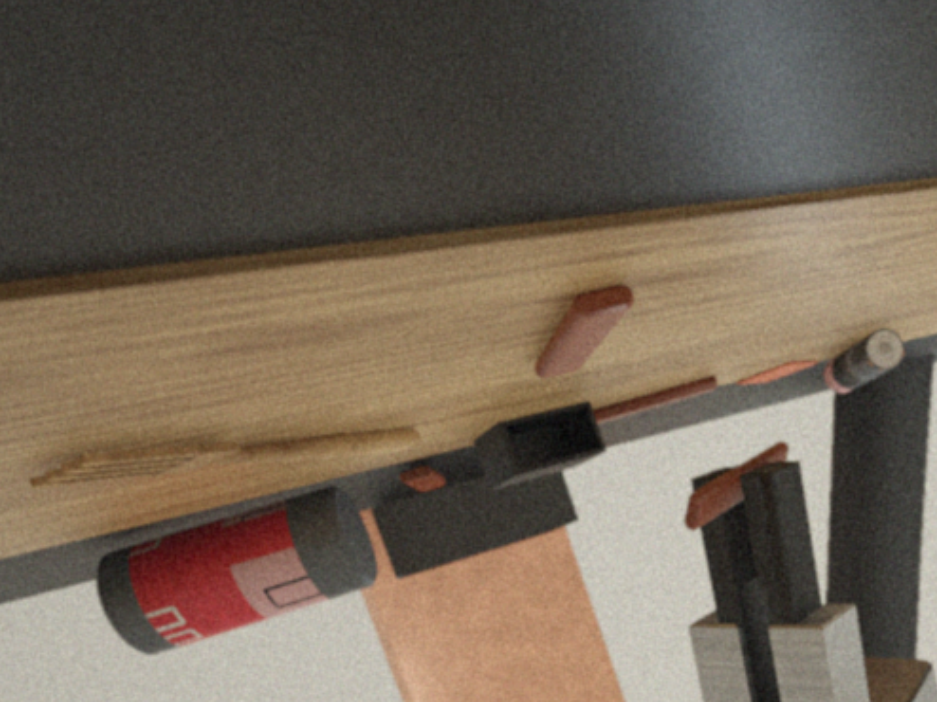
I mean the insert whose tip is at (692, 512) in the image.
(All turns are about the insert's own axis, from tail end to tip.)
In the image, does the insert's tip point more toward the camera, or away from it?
toward

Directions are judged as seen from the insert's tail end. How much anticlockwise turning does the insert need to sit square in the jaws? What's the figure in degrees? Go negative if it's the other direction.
-29
